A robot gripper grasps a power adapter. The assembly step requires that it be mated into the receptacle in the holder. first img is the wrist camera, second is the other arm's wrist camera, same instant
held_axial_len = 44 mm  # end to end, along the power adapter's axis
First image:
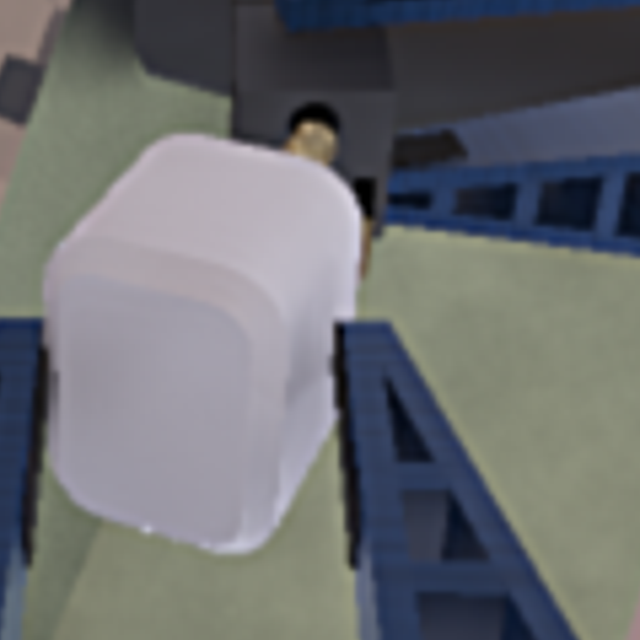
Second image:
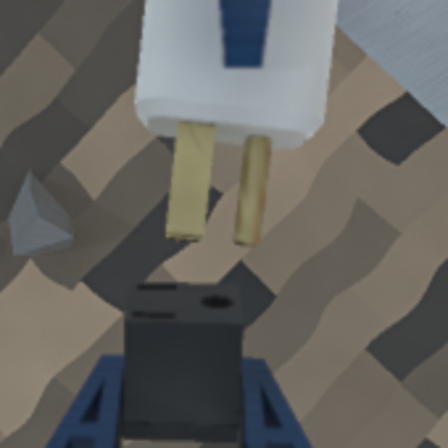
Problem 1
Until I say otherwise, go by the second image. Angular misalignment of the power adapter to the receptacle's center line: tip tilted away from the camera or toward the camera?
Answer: toward
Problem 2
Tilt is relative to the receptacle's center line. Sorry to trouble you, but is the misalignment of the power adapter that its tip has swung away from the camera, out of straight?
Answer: No
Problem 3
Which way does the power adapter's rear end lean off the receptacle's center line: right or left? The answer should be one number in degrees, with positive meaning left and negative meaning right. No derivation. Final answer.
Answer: -5
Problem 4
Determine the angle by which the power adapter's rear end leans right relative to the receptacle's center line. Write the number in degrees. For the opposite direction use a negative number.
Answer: 5
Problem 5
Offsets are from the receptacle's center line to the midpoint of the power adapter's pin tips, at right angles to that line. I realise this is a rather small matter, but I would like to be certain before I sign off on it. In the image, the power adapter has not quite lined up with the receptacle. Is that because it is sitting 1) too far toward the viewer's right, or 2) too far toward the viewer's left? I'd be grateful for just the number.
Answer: 1
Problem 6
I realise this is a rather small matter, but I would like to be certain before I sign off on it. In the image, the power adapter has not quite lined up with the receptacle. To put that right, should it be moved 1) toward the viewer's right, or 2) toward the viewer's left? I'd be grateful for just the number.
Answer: 2
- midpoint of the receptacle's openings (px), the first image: [311, 167]
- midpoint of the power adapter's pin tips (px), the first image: [313, 188]
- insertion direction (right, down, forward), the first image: [0.00, -0.61, 0.79]
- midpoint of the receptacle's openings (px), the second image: [184, 301]
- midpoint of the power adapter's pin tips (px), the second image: [212, 242]
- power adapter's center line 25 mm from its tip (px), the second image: [229, 98]
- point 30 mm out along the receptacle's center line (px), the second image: [188, 133]
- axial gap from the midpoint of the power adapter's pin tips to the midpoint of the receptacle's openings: 11 mm
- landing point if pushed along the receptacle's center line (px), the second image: [210, 300]
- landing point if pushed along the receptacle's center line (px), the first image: [308, 132]
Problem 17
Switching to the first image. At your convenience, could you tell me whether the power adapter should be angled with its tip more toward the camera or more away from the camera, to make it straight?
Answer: Toward
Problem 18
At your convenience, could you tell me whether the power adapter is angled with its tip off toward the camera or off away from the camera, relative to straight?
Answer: Away
